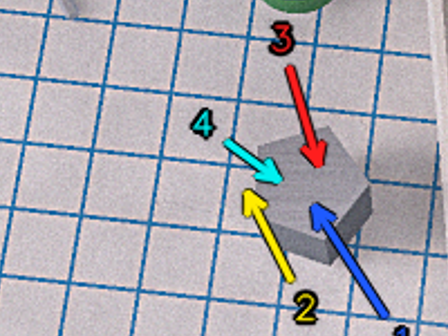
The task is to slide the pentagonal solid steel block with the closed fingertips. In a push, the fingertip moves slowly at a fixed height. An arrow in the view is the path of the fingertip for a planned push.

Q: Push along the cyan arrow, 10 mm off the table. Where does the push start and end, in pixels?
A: From [227, 142] to [277, 179]

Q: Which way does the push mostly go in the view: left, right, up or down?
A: right

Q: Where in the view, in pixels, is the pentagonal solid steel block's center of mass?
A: [310, 197]

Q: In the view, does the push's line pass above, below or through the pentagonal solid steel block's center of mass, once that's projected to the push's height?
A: Through it

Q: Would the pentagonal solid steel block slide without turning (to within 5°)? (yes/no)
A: yes
